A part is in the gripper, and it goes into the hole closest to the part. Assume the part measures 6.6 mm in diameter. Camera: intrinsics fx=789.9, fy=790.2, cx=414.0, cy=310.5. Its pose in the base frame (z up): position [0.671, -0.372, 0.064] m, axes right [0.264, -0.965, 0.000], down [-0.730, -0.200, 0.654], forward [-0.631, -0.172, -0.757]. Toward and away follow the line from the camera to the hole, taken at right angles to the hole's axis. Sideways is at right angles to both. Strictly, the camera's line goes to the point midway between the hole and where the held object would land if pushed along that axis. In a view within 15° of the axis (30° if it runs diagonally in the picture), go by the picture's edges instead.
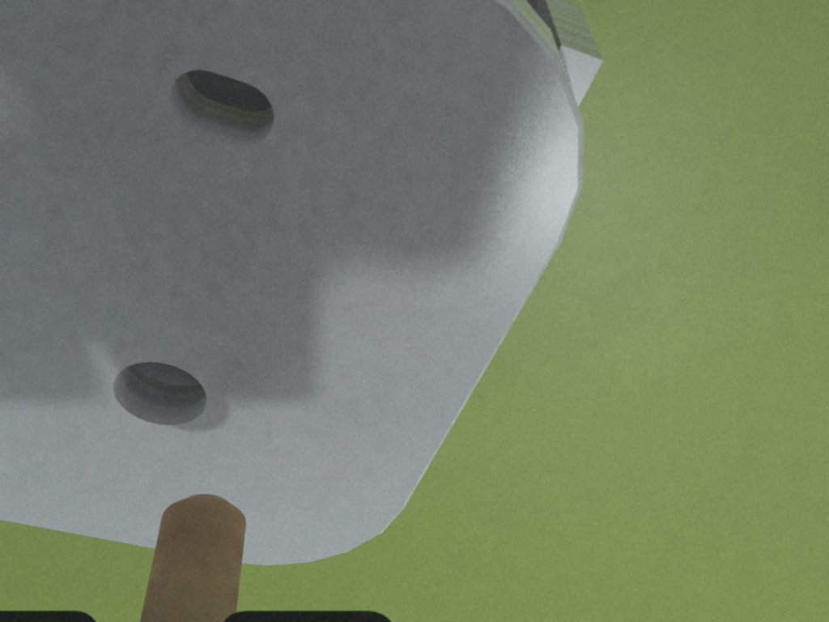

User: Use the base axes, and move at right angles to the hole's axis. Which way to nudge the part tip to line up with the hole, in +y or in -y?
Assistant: +y
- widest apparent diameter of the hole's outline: 95 px
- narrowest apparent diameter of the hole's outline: 60 px
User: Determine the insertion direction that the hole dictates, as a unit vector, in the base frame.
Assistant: [0.00, 0.00, -1.00]
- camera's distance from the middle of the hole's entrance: 6.9 cm
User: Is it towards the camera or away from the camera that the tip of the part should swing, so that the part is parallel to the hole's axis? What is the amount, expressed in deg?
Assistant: towards, 1°
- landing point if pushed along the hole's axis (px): [222, 443]
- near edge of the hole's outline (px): [167, 364]
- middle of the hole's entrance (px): [160, 394]
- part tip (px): [206, 509]
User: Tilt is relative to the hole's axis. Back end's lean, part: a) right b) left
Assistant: a
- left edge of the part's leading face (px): [179, 505]
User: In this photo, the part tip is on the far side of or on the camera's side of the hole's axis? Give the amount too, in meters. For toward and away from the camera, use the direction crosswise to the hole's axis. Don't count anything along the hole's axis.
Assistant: far side, 0.0043 m
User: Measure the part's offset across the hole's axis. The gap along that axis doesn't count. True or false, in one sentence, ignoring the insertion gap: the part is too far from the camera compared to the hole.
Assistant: True, it is too far from the camera.
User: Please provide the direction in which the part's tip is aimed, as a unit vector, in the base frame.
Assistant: [-0.02, 0.06, -1.00]
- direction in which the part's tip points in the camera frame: [-0.06, -0.65, 0.76]
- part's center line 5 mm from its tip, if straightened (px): [193, 565]
